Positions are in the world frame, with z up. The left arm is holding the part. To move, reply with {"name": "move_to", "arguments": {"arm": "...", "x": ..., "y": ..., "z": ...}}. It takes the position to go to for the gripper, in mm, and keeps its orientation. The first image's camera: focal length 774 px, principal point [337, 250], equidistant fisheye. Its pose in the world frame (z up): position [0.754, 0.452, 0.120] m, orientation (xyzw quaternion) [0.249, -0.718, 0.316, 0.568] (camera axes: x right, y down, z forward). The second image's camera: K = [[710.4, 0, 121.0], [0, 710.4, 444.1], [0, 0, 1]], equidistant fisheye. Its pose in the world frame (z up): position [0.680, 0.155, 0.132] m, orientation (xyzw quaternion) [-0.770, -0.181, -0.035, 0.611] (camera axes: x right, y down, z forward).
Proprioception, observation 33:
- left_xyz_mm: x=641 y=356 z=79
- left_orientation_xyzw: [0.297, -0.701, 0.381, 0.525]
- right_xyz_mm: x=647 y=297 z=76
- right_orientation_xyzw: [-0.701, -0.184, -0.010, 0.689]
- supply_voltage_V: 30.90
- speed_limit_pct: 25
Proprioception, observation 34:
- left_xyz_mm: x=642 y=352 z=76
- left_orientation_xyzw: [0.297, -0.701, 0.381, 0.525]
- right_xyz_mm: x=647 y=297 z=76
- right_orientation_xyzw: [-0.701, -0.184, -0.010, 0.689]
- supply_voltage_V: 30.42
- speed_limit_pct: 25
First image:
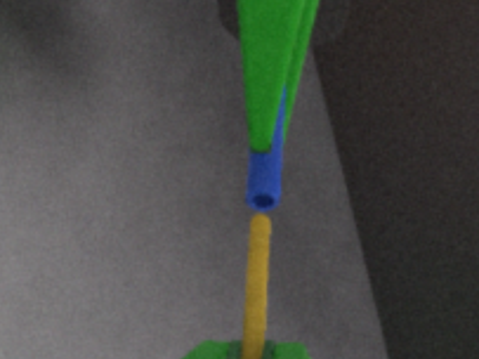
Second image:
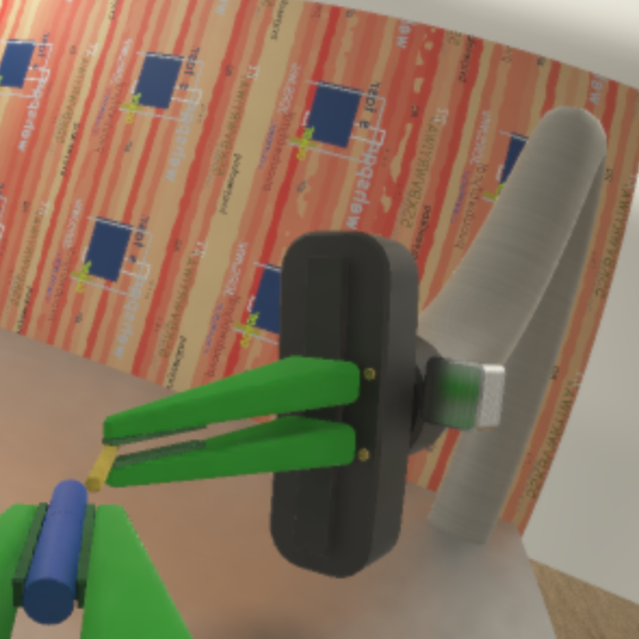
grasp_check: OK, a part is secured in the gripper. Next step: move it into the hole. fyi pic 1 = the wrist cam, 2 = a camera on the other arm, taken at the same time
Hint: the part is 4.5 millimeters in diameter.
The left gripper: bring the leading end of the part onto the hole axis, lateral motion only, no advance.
{"name": "move_to", "arguments": {"arm": "left", "x": 637, "y": 351, "z": 75}}
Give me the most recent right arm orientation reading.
[-0.701, -0.184, -0.010, 0.689]
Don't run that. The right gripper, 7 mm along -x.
{"name": "move_to", "arguments": {"arm": "right", "x": 640, "y": 297, "z": 76}}
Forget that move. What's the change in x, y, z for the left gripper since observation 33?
x=1 y=-4 z=-3
